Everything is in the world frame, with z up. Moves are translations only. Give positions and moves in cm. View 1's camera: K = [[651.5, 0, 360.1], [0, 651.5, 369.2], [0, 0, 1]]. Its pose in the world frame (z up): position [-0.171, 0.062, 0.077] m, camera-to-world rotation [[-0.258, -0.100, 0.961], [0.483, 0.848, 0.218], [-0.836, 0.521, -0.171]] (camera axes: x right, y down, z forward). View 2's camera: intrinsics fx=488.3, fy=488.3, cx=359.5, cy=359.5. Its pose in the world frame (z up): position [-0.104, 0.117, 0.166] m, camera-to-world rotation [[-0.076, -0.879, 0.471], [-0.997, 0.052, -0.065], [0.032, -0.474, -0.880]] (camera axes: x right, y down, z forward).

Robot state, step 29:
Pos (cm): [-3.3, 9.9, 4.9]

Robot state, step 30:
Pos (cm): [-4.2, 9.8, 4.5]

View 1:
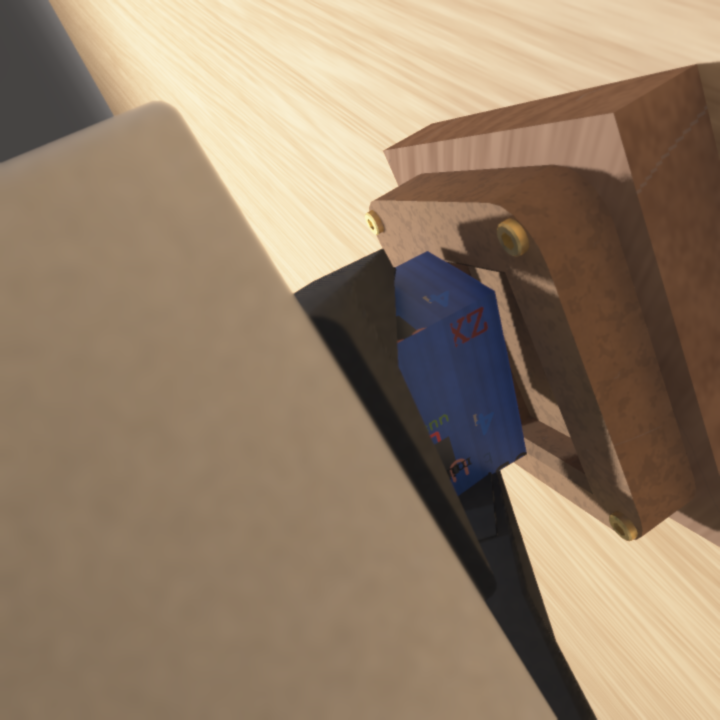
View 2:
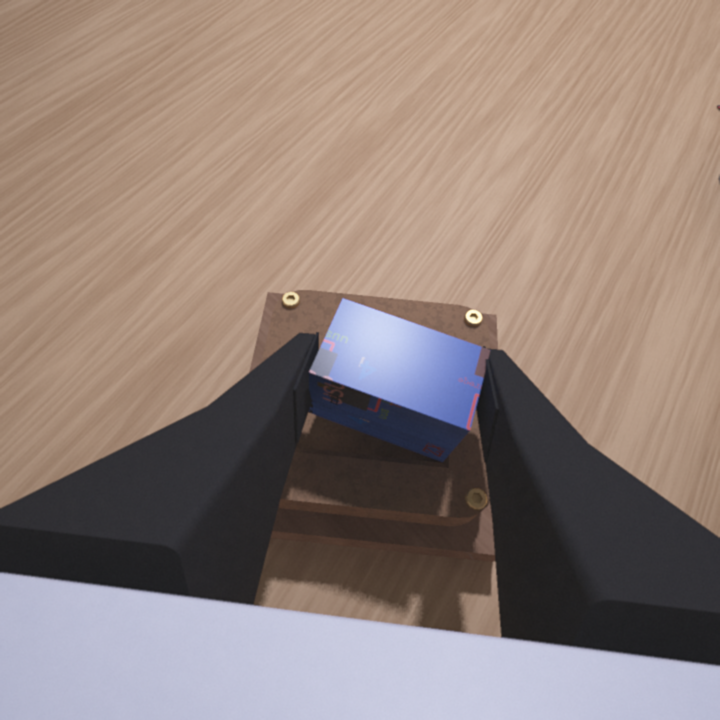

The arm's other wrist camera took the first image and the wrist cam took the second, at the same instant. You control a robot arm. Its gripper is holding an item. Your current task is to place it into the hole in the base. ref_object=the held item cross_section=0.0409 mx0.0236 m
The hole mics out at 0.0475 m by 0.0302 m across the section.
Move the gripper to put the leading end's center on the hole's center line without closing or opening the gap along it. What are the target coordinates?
[-4.1, 10.4, 4.5]

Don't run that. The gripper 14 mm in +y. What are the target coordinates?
[-4.2, 11.2, 4.5]

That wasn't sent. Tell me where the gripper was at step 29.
[-3.3, 9.9, 4.9]
